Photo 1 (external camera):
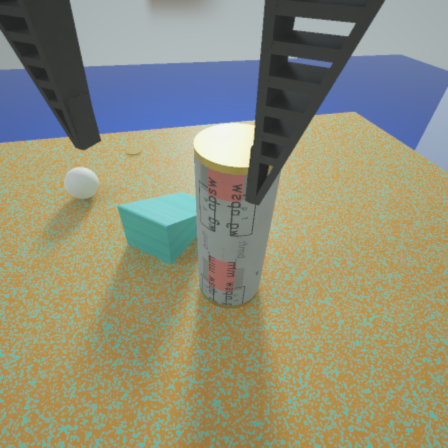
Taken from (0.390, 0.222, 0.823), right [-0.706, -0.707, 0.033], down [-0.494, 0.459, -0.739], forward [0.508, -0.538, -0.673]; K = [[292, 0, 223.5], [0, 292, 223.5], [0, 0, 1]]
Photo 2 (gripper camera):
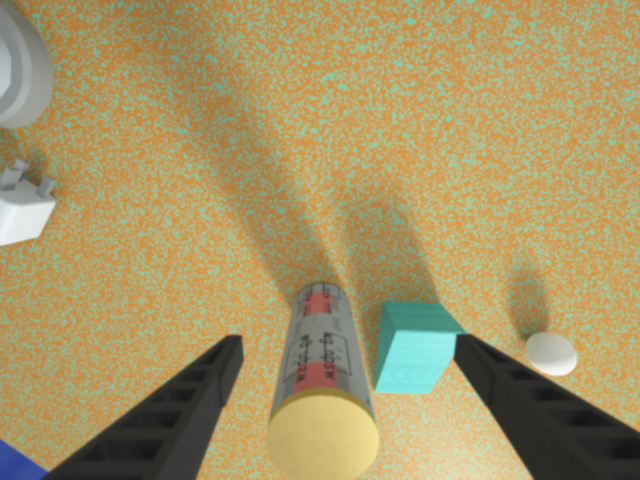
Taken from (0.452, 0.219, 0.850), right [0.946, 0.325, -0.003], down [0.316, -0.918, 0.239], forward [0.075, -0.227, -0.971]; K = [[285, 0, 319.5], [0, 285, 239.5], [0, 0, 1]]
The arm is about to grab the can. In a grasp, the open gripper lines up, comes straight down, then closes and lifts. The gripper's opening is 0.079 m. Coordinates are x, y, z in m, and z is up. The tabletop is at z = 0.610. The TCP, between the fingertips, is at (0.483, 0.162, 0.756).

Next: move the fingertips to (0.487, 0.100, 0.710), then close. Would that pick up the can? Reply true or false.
true

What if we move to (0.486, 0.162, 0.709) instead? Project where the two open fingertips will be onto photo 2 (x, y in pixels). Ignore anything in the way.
(271, 295) and (418, 295)

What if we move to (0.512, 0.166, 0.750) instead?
(319, 348) and (517, 348)
